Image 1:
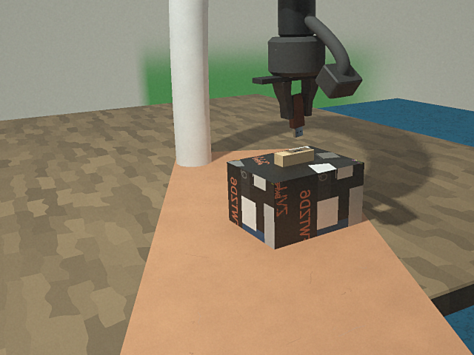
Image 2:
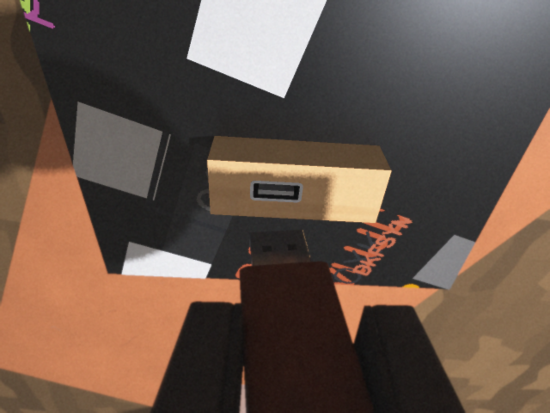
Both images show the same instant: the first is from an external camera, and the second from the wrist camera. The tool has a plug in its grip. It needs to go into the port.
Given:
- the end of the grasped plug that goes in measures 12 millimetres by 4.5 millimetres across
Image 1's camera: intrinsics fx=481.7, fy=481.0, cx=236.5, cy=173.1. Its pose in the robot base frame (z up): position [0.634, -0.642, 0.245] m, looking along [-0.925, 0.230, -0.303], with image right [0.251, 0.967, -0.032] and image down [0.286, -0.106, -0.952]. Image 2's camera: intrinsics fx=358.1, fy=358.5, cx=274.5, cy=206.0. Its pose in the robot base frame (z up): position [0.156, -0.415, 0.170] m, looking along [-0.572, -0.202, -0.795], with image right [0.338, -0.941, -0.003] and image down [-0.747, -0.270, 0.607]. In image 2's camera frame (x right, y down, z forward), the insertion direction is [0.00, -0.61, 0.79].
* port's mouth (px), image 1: (298,150)
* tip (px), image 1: (298,136)
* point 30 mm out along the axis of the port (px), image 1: (298,126)
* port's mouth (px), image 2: (276,191)
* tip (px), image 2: (276,237)
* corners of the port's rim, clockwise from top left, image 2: (253,183), (300,185), (298,200), (253,197)
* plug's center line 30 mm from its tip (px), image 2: (298,363)
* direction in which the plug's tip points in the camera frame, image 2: [-0.11, -0.61, 0.79]
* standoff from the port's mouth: 18.1 mm
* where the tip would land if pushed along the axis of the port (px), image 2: (276,191)
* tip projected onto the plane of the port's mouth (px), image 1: (298,150)

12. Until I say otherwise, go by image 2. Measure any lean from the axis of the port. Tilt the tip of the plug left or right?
Right

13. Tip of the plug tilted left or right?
Left

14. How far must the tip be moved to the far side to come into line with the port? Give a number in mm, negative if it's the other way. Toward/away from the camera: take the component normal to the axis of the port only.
0.0

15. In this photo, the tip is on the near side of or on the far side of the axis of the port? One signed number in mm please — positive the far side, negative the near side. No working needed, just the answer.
0.0

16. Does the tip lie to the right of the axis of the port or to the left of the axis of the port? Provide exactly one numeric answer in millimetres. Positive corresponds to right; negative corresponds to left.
0.0

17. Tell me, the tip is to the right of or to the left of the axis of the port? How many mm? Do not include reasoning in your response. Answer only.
0.0 mm
